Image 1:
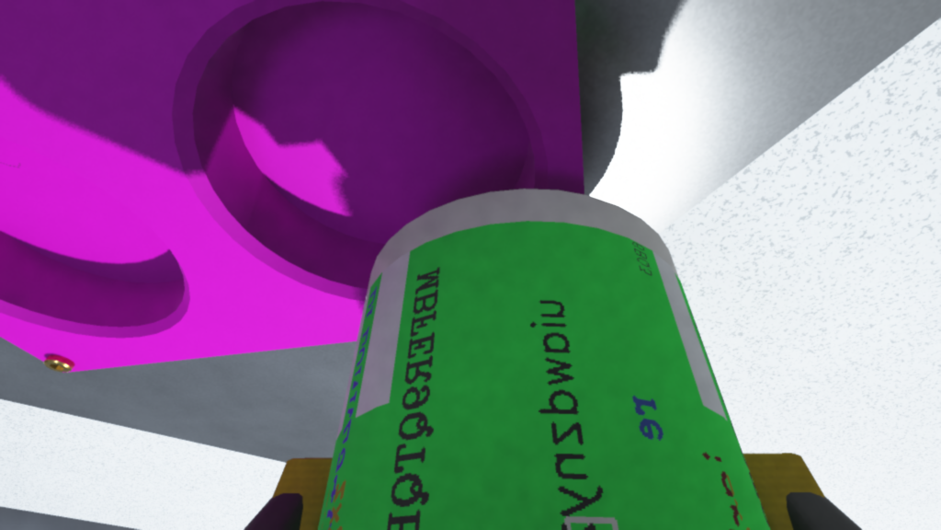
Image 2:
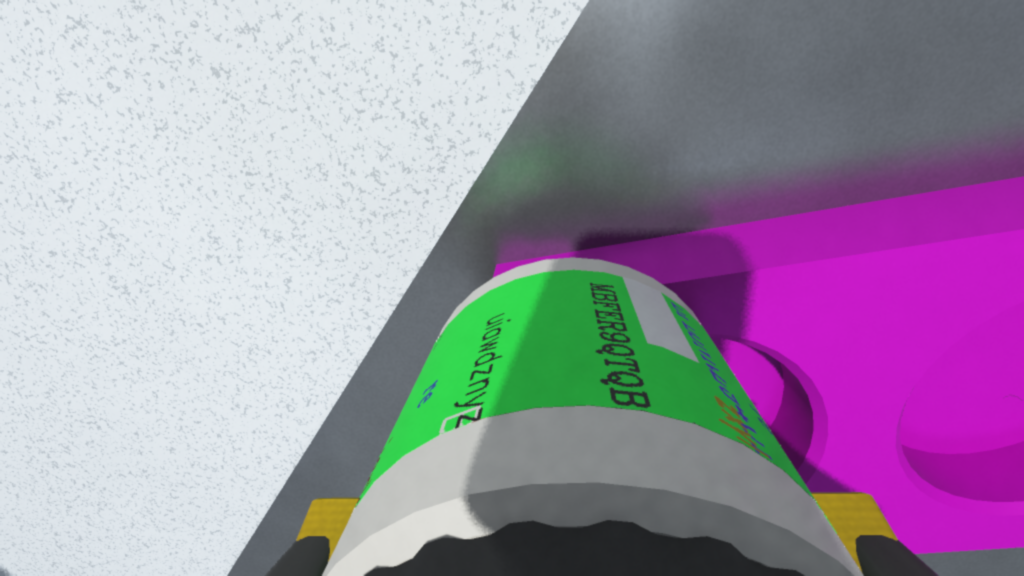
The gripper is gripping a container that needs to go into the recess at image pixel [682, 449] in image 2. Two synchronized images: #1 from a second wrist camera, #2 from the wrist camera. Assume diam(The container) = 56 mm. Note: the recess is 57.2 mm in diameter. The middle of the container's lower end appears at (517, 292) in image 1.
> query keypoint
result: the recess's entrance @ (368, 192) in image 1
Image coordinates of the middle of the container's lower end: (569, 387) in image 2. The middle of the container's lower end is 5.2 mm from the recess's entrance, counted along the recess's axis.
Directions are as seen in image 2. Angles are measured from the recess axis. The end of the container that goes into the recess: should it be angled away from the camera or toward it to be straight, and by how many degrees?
Toward the camera, 4°
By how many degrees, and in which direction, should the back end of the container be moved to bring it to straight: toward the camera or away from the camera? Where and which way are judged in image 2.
4°, away from the camera
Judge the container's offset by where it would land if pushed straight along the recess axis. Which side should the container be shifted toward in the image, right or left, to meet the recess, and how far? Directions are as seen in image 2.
Right, 20.2 mm
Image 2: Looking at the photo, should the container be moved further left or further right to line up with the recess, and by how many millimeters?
Further right, 20.2 mm
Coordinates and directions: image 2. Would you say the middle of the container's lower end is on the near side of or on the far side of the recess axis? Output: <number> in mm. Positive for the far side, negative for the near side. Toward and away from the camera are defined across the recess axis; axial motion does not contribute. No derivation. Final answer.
-26.3
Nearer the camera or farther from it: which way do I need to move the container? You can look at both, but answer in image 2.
Farther from it.
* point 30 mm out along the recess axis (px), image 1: (321, 339)
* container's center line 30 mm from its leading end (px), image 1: (527, 454)
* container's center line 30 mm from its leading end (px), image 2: (575, 506)
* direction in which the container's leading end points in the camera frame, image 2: [0.08, -0.37, 0.93]
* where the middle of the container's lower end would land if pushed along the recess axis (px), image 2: (568, 371)
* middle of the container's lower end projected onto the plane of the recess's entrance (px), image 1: (516, 273)
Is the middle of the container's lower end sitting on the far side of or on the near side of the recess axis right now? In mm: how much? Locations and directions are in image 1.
far side, 16.4 mm
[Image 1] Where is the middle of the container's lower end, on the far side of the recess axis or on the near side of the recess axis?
far side
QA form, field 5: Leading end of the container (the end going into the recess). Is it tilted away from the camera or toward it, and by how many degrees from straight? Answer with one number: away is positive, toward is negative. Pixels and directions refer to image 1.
-4°
